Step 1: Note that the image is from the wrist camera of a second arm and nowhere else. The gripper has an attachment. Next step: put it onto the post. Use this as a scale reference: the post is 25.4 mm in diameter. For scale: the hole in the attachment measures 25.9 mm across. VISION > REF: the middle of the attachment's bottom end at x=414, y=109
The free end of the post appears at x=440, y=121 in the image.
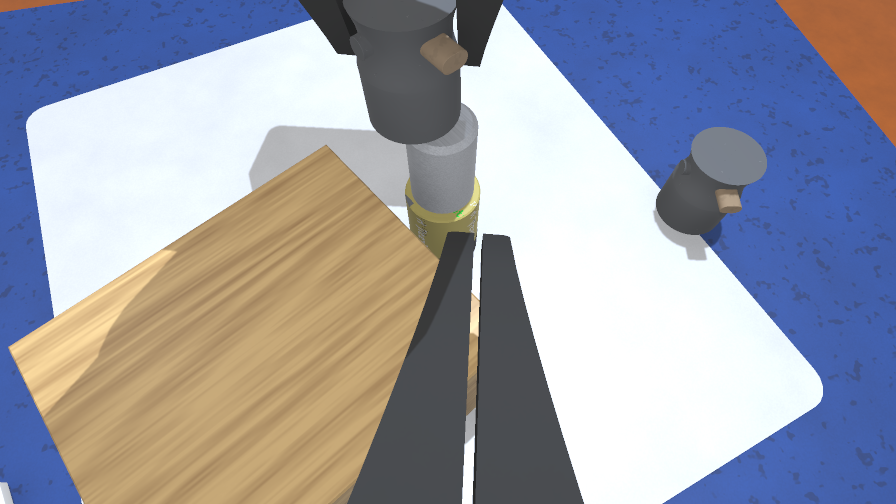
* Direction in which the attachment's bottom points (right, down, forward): [0.03, 0.48, 0.87]
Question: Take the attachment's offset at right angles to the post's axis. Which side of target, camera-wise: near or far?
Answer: Far.
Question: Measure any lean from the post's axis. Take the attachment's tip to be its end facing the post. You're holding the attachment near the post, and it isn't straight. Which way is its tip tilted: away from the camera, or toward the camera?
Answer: toward
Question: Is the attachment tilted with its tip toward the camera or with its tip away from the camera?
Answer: It's tilted 1.5° with its tip toward the camera.
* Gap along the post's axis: 1.7 mm
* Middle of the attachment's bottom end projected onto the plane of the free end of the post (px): x=415, y=113
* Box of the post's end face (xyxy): [409, 98, 472, 146]
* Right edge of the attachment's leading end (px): x=460, y=106
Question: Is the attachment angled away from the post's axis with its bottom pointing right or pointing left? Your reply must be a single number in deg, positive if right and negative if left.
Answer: 1.1
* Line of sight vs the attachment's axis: 45.2°
